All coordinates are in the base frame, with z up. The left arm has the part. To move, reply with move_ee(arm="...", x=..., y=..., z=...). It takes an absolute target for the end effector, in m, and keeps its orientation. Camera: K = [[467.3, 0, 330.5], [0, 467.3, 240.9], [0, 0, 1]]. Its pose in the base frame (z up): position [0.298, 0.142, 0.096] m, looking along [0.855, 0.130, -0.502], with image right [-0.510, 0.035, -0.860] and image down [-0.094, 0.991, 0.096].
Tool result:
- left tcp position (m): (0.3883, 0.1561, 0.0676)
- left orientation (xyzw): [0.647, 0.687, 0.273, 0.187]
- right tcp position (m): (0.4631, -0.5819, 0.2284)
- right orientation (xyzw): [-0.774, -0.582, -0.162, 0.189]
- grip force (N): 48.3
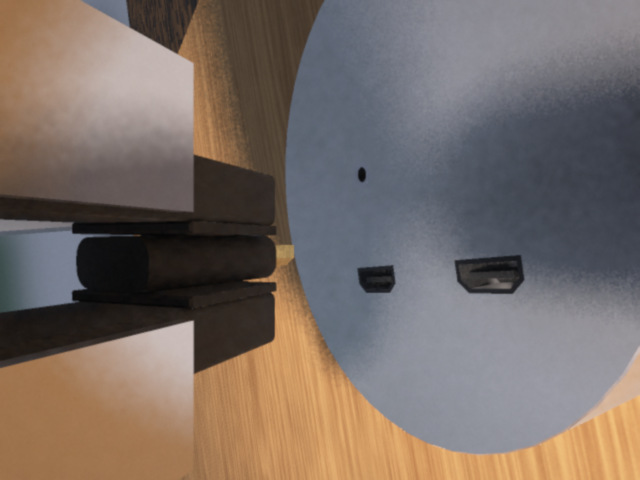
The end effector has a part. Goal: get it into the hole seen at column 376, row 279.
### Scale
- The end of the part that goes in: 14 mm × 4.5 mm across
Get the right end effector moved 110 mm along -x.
move_ee(arm="right", x=0.3531, y=-0.5819, z=0.2284)
